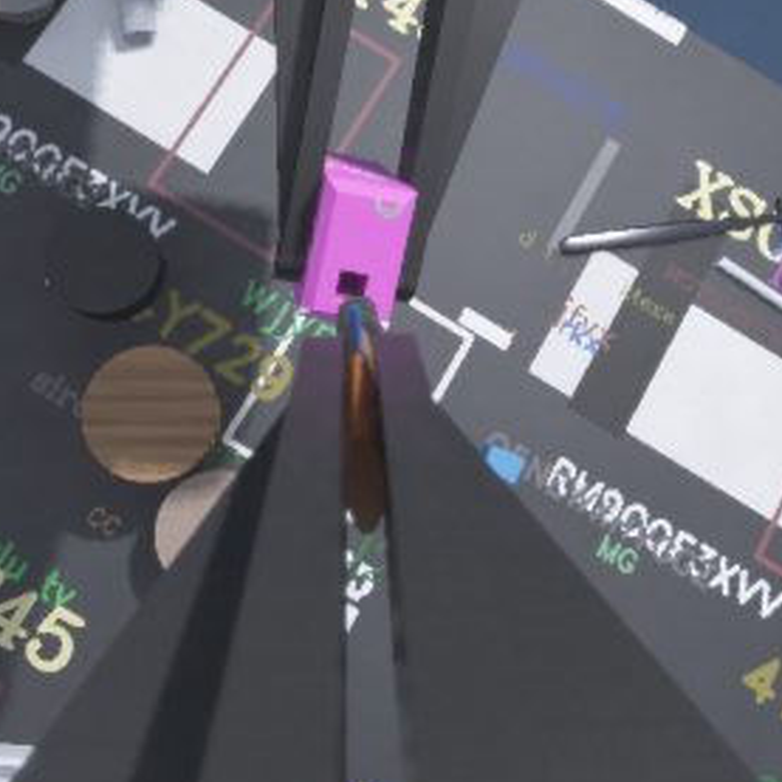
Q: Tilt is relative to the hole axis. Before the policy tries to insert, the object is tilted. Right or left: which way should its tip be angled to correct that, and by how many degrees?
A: Left, 6.0 degrees

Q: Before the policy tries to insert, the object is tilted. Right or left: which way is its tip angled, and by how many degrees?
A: Right, 6.0 degrees

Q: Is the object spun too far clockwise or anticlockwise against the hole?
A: anticlockwise
